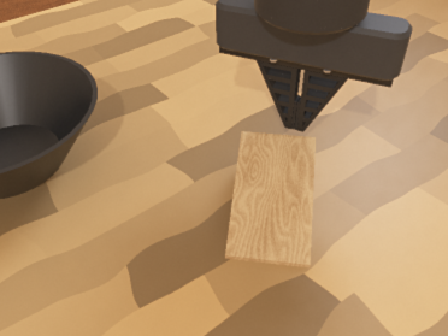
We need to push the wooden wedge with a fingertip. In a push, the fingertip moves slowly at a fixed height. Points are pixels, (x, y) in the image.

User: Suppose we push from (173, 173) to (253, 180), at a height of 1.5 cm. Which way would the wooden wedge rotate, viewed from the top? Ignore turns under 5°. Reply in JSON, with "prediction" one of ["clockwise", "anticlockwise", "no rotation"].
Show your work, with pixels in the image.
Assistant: In the image, it goes mostly right.
The center of mass is at (273, 187). Projected to the push's height, it's at (274, 182).
The push's line passes through the center of mass.
Pushing right, through the center of mass, slides it with almost no turn.
Answer: {"prediction": "no rotation"}
